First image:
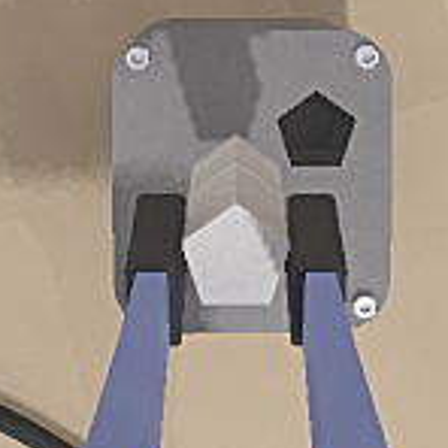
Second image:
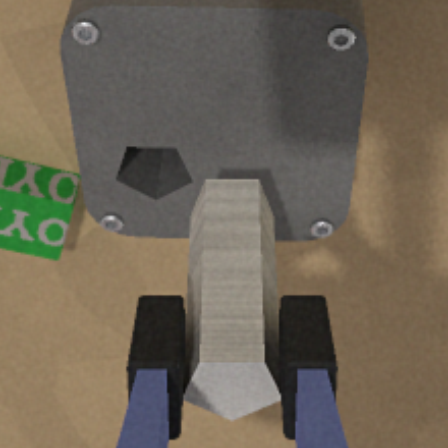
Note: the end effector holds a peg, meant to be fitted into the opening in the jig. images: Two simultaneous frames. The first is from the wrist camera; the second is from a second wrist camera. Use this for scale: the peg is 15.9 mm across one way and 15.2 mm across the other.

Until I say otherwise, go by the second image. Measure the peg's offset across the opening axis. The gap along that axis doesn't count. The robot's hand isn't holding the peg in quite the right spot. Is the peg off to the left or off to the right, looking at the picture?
It's off to the right.
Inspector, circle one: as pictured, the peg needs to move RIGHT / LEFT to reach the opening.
Left
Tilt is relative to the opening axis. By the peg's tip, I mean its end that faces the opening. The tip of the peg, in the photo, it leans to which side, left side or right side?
left
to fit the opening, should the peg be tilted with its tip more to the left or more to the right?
right
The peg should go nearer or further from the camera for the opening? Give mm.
Further, 8 mm.
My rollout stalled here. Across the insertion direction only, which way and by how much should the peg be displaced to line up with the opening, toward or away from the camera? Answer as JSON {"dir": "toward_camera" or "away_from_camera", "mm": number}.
{"dir": "away_from_camera", "mm": 8}
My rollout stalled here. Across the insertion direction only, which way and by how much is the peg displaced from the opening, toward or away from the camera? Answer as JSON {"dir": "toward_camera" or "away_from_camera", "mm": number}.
{"dir": "toward_camera", "mm": 8}
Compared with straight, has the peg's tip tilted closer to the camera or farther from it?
Farther from the camera.
